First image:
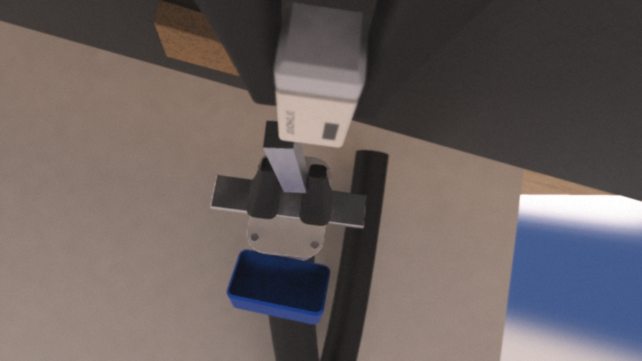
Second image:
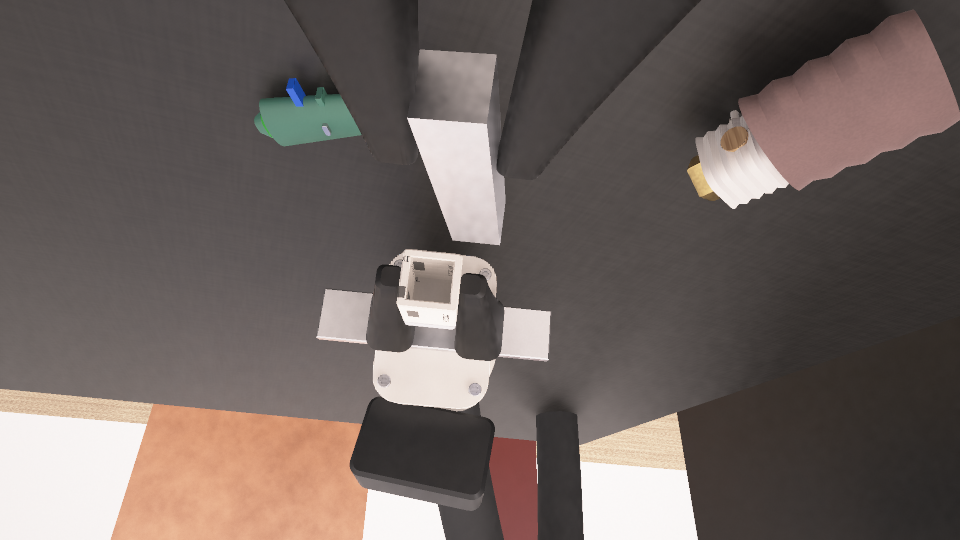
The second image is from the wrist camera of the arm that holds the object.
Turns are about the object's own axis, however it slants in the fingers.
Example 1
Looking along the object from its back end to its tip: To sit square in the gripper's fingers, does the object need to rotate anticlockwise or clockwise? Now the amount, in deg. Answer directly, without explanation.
anticlockwise, 2°

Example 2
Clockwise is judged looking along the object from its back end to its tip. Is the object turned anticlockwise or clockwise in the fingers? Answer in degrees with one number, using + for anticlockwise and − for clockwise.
-2
